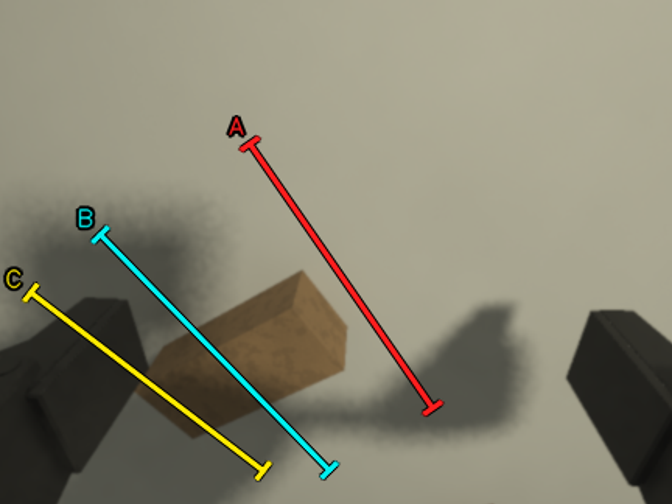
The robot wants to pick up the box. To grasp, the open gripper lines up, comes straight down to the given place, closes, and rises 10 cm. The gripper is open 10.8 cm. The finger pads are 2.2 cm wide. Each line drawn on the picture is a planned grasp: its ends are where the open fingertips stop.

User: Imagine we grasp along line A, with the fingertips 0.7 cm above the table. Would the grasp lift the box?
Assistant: No
